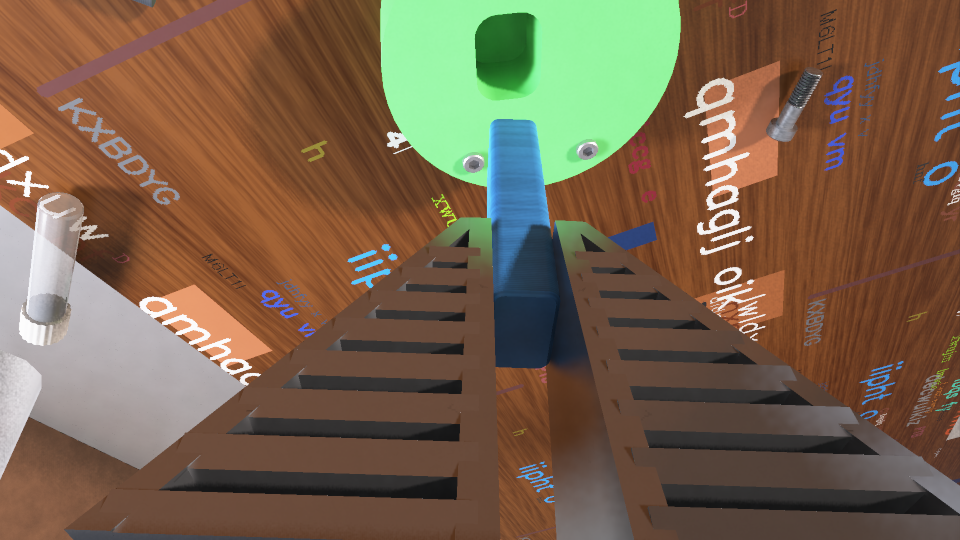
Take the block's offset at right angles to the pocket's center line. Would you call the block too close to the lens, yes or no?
Yes

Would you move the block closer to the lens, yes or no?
No

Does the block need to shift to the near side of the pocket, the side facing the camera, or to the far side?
far

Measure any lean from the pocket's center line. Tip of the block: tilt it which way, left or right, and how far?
6° to the left

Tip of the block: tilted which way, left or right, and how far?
6° to the right

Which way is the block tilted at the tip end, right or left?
Right

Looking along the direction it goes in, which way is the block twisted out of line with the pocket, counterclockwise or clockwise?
It's twisted 5° clockwise out of line.

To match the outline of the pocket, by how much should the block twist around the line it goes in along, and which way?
Anticlockwise, 5°.

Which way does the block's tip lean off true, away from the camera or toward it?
Away

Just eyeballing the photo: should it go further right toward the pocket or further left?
It should go further right.

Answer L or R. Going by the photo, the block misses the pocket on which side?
L
